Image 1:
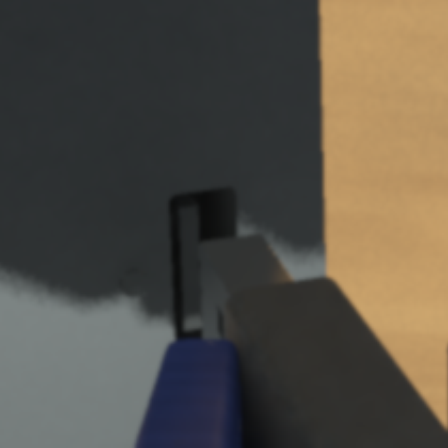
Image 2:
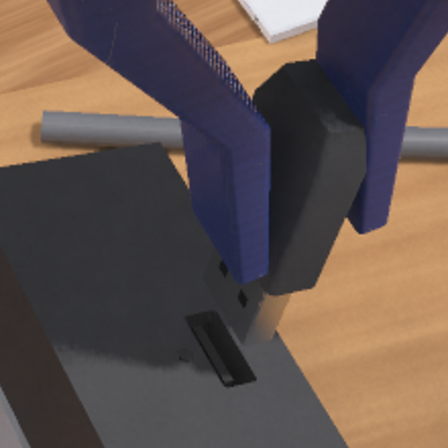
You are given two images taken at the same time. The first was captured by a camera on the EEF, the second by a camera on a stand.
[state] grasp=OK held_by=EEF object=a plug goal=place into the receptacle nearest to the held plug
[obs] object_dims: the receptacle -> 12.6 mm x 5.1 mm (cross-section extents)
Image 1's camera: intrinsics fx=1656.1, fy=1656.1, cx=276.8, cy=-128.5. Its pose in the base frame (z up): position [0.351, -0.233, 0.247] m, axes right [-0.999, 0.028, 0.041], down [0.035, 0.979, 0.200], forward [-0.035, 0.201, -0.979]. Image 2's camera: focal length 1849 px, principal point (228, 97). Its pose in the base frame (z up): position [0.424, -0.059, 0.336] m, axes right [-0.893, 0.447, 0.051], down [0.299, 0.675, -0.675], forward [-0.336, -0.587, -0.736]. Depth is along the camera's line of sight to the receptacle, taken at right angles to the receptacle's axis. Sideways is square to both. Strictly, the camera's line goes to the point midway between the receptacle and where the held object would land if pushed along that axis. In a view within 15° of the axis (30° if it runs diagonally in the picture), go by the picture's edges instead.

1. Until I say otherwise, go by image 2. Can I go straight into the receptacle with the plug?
Yes. It's lined up and straight, so slide it straight in.
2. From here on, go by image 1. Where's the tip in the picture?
(233, 317)
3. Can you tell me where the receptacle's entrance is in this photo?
(205, 271)
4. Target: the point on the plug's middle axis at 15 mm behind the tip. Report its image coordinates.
(297, 427)
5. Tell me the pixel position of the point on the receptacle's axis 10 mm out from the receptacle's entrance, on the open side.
(241, 332)
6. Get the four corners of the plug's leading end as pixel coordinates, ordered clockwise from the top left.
(198, 240), (262, 231), (267, 392), (204, 403)
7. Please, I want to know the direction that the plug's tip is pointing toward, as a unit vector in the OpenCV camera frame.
[-0.28, -0.19, 0.94]
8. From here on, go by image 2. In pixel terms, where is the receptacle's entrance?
(220, 348)
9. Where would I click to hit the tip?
(236, 309)
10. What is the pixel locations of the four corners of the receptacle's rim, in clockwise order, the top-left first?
(182, 316), (215, 309), (258, 380), (225, 388)
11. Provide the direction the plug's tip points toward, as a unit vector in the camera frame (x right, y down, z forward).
[-0.27, 0.73, 0.63]
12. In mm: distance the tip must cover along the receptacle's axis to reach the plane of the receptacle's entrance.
8 mm
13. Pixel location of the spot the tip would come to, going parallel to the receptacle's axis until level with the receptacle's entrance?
(220, 348)
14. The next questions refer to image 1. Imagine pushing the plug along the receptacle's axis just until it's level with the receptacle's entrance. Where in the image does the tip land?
(206, 271)
